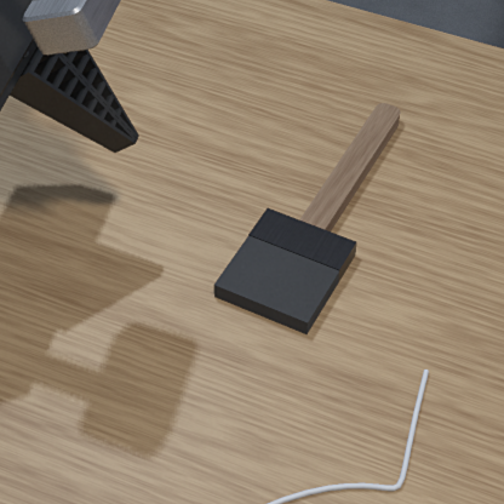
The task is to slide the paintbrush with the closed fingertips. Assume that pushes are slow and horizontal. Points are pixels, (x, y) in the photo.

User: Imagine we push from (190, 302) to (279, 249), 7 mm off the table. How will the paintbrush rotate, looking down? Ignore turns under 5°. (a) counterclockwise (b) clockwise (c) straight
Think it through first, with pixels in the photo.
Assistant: In the photo, it goes mostly right.
The center of mass is at (312, 230).
The push's line passes through the center of mass.
Pushing right, through the center of mass, slides it with almost no turn.
Answer: c
